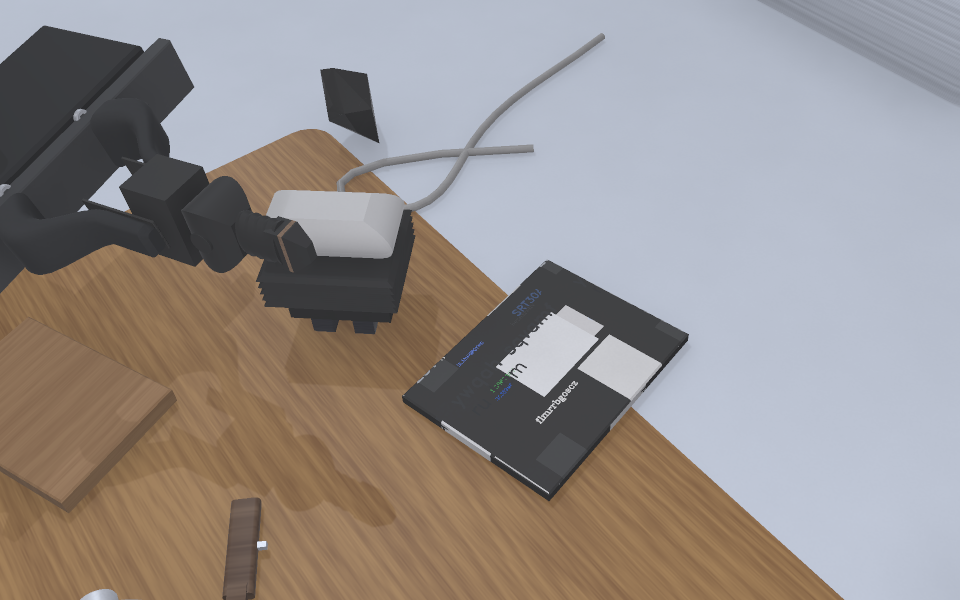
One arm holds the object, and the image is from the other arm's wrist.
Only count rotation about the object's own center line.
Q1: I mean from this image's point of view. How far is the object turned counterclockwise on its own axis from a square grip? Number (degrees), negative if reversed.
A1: -7
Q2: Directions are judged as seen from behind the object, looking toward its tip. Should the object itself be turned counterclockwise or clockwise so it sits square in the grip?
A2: Clockwise
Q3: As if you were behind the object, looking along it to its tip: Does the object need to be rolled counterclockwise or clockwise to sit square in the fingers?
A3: Clockwise
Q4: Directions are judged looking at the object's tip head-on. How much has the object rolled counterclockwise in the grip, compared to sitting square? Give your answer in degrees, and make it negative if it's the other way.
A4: -7
